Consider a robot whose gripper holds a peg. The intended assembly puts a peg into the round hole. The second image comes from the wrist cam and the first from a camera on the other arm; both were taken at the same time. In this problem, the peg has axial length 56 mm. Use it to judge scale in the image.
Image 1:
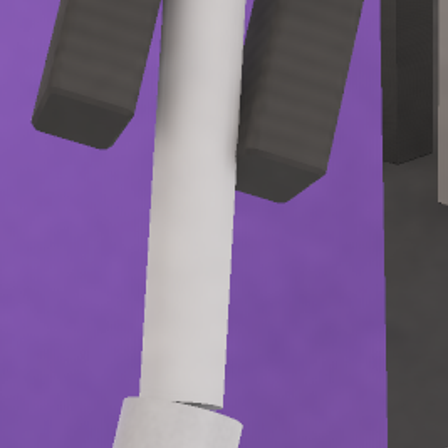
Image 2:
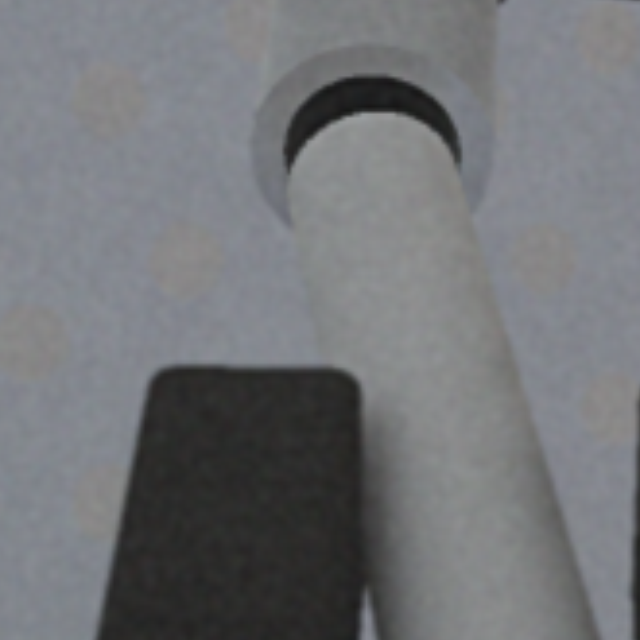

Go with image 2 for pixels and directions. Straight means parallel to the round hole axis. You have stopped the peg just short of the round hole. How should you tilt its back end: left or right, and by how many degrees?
Left, 10°
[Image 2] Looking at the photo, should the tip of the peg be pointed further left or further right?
It should be pointed further right.
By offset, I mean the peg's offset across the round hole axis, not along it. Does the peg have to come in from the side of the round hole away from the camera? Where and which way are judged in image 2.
Yes
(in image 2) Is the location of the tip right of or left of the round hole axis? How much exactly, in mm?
right, 0.2 mm
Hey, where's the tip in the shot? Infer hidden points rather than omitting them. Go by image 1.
(180, 405)
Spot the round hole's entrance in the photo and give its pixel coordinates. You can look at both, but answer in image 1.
(183, 413)
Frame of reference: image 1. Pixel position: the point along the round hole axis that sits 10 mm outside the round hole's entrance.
(203, 324)
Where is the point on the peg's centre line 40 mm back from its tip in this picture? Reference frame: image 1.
(201, 47)
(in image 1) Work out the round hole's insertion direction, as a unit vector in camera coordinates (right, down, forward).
[-0.22, 0.97, -0.09]
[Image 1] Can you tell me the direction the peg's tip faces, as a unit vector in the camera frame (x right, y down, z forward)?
[-0.06, 1.00, -0.05]
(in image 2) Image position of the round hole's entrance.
(372, 153)
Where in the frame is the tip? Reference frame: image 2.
(372, 187)
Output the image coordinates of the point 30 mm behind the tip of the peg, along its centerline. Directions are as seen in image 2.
(456, 515)
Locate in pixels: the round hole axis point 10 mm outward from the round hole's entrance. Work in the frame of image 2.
(363, 249)
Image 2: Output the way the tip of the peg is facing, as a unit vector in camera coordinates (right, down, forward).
[-0.18, -0.47, 0.87]
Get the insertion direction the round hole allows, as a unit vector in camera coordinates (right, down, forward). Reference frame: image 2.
[-0.01, -0.47, 0.88]
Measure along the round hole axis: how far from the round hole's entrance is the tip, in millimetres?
0.9 mm
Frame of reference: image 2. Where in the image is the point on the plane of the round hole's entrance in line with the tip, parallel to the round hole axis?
(373, 178)
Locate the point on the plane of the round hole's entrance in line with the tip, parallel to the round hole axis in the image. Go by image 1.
(179, 414)
